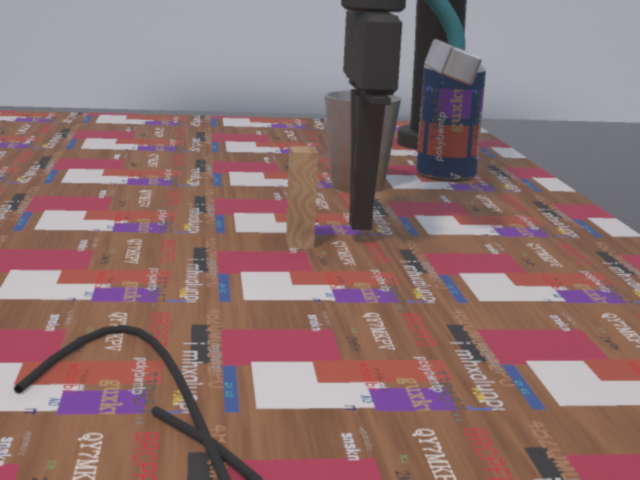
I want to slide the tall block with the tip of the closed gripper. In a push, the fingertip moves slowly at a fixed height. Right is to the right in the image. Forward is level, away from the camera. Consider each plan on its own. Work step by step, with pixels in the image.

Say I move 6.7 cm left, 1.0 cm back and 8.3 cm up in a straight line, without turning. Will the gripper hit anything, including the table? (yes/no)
Path of the gripper's tip: (360, 226) to (283, 127)
Height above the table: 1.3 cm to 9.6 cm
After 5.2 cm, a finger hits the tall block at (316, 150).
Answer: yes

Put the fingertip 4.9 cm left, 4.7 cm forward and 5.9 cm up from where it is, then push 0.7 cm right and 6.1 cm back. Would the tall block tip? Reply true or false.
Center of mass: (301, 197)
Path: (306, 144) to (314, 159)
The push is 7.1 cm up, and the edge of the base is 1.4 cm past the center of mass.
Tipping takes table friction over about 0.2, and most tables have more.
Answer: true

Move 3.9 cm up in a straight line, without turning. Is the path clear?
Path of the gripper's tip: (360, 226) to (362, 182)
Height above the table: 1.3 cm to 5.1 cm
Nothing is in the way.
Answer: Yes.
